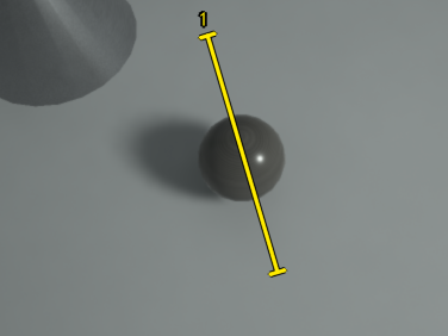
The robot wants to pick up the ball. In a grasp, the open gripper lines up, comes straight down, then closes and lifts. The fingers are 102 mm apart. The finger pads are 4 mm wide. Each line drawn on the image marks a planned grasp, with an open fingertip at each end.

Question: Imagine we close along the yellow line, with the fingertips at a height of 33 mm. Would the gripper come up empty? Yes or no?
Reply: Yes
